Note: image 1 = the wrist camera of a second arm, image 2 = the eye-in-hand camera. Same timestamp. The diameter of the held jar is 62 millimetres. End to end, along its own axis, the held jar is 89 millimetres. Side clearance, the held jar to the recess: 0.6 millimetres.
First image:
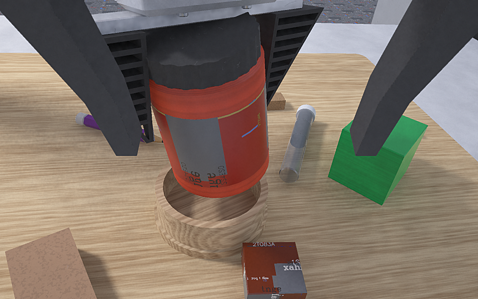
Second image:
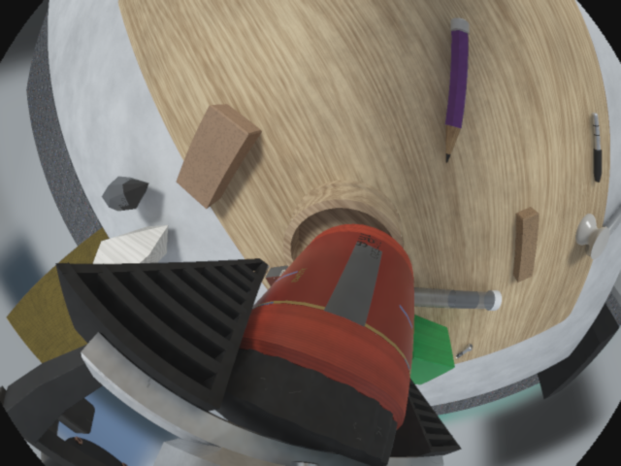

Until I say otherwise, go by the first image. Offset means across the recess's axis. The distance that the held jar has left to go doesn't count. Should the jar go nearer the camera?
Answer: Yes
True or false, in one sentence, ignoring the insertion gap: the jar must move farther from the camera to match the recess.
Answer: False, it must not move farther from the camera.
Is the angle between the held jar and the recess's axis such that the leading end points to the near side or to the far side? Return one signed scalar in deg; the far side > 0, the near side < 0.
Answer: 7
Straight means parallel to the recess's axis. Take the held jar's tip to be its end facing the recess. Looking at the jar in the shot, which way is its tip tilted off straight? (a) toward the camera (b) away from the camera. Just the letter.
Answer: b
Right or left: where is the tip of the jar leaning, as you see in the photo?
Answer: right
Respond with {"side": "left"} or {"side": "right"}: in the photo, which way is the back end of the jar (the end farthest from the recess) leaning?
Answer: {"side": "left"}
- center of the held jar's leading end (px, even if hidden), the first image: (221, 161)
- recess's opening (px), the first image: (212, 184)
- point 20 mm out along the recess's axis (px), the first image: (213, 160)
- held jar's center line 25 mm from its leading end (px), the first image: (216, 132)
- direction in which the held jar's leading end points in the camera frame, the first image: [0.09, 0.70, 0.71]
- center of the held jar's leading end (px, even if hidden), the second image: (356, 276)
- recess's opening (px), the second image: (342, 257)
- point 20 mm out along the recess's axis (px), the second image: (338, 280)
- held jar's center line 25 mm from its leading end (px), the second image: (345, 305)
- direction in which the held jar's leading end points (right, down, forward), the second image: [0.37, -0.38, 0.85]
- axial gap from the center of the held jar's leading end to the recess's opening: 12.5 mm
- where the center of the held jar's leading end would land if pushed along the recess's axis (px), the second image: (357, 262)
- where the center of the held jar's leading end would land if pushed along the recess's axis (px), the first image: (220, 175)
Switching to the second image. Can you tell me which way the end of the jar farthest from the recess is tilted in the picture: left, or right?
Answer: Left
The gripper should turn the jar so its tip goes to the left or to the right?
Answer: So the tip goes to the left.
